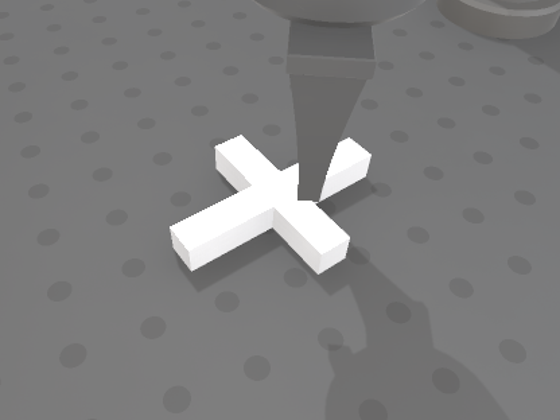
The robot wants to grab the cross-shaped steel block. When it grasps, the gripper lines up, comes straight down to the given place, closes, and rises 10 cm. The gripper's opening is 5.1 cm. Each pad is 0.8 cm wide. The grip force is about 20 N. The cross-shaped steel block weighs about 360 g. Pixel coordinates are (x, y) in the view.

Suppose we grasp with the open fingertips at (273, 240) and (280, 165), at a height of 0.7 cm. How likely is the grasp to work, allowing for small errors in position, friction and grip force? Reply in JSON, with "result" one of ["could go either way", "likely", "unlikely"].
{"result": "likely"}
